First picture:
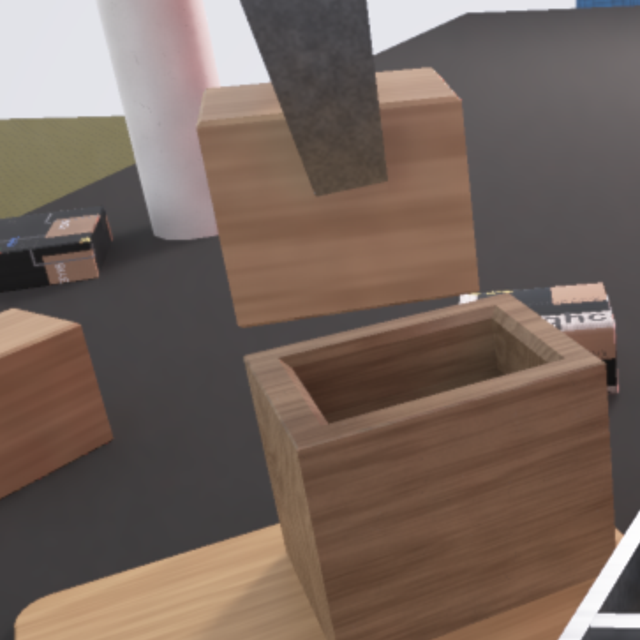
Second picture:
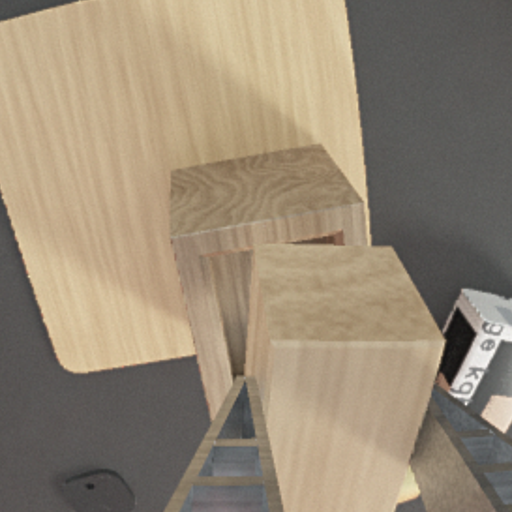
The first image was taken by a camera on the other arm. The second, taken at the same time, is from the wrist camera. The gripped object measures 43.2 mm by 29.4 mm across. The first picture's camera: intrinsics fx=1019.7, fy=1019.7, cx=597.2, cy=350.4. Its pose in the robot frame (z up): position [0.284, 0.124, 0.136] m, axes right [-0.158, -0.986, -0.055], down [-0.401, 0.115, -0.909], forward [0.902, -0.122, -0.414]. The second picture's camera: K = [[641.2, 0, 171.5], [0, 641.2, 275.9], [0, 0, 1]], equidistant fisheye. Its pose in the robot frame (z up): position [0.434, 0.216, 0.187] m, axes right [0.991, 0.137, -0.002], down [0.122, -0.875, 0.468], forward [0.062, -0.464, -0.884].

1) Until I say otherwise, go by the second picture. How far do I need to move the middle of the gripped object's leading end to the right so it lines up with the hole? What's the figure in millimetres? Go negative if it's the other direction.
-6.4
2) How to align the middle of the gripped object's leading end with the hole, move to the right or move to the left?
Left
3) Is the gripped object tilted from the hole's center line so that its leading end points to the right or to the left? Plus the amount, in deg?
Right, 2°
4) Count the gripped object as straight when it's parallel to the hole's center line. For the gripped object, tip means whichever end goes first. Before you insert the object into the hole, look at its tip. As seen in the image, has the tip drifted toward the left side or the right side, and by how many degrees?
The right side, 2 degrees
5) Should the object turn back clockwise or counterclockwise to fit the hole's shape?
counterclockwise
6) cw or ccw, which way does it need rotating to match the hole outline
ccw
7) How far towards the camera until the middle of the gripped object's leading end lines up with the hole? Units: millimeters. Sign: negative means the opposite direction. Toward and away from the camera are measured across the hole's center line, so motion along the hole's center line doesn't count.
-8.0
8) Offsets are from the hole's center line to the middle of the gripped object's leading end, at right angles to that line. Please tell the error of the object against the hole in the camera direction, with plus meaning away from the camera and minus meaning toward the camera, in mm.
-8.0 mm
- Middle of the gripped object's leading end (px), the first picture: (355, 283)
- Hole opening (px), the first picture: (418, 358)
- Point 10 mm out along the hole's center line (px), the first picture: (412, 312)
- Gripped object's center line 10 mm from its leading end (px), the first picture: (348, 234)
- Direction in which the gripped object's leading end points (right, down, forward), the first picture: [0.04, 0.90, 0.44]
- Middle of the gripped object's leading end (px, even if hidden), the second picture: (312, 330)
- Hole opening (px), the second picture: (283, 327)
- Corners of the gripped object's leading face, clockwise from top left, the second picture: (256, 245), (386, 248), (357, 402), (245, 402)
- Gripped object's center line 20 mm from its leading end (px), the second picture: (327, 386)
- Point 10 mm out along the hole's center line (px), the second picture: (289, 350)
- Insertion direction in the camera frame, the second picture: [0.00, -0.47, 0.88]
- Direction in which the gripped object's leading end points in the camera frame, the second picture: [0.04, -0.48, 0.88]
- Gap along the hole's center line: 16.6 mm
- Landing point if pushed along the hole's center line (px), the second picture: (300, 294)
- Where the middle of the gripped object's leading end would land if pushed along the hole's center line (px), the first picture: (368, 360)
